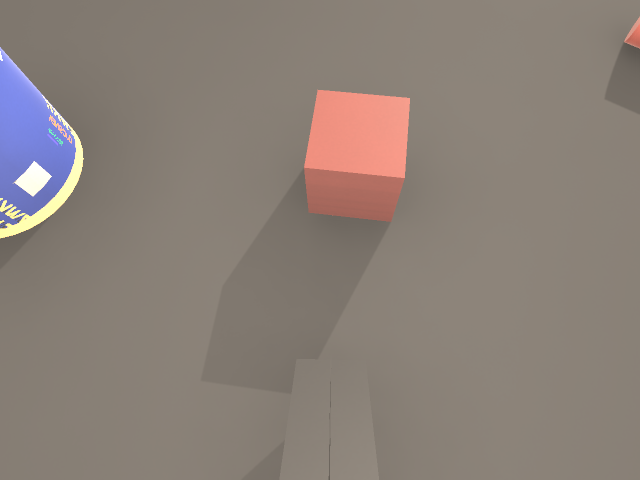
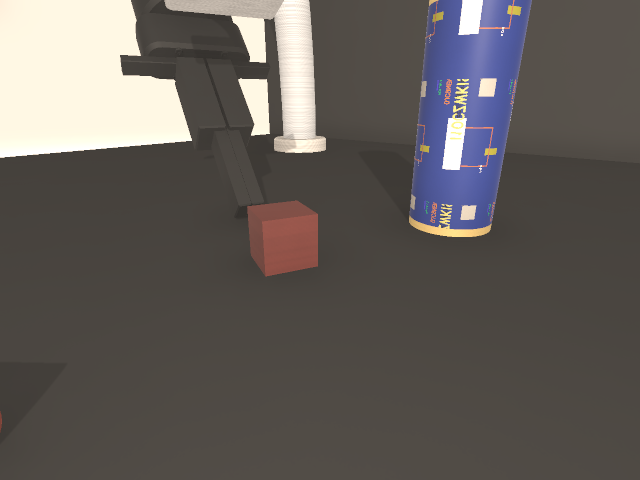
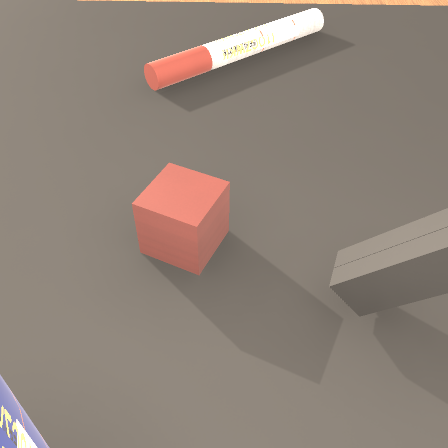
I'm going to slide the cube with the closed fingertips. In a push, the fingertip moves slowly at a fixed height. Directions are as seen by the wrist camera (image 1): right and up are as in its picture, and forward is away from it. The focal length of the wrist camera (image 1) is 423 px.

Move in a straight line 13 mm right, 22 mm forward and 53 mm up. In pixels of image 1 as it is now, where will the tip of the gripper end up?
[371, 195]

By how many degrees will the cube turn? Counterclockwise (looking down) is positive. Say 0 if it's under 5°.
6

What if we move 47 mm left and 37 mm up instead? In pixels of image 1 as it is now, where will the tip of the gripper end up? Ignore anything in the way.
[154, 248]
